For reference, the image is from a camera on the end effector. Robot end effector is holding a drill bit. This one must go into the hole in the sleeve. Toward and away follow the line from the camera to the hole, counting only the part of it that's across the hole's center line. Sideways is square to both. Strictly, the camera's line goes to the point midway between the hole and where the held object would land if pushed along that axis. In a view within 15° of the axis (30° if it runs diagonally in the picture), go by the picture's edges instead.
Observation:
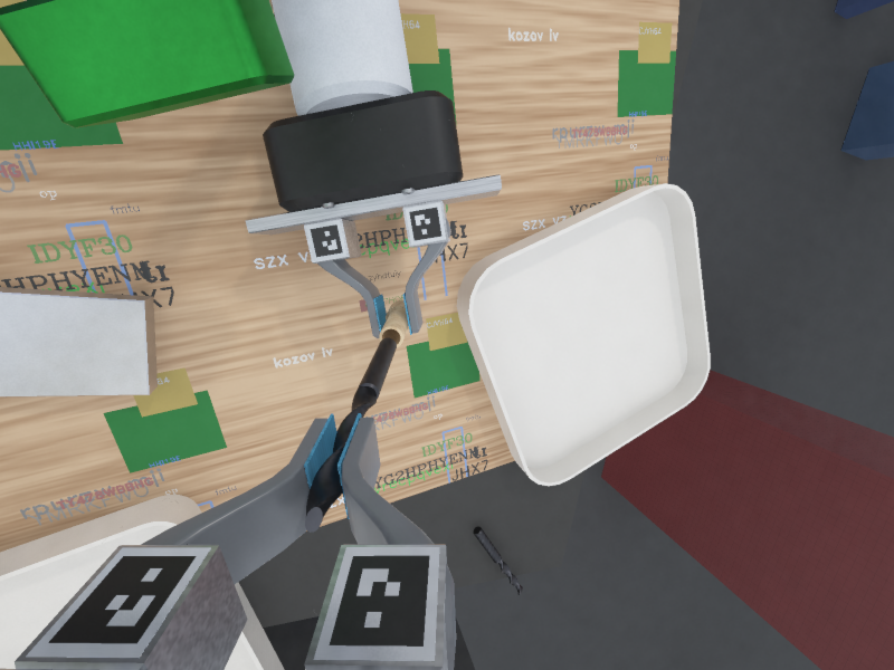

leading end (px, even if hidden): (388, 345)
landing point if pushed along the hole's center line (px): (390, 341)
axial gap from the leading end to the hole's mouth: 0.0043 m

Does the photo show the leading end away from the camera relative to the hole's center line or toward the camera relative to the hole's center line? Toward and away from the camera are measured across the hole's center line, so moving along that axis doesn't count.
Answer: away

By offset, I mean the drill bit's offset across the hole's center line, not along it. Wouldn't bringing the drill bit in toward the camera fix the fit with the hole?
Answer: Yes
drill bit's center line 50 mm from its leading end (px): (359, 412)
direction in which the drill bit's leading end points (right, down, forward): [0.03, -0.36, 0.93]
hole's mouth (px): (391, 337)
